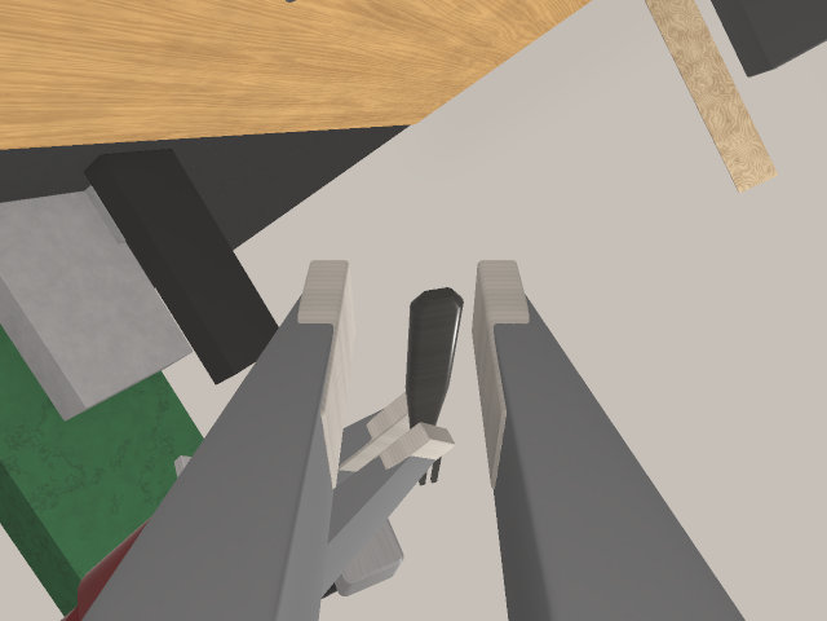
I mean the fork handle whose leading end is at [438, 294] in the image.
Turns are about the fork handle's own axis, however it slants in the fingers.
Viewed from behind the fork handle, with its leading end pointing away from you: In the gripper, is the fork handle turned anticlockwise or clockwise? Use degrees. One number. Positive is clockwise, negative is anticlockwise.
-11.3
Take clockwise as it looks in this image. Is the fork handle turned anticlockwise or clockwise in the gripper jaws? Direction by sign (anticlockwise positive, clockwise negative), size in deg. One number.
-11.3
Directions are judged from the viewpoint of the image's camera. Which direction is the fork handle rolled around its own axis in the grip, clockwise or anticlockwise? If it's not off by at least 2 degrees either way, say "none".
Clockwise
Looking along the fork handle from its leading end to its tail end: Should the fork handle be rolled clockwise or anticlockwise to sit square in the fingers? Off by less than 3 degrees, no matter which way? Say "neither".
Anticlockwise
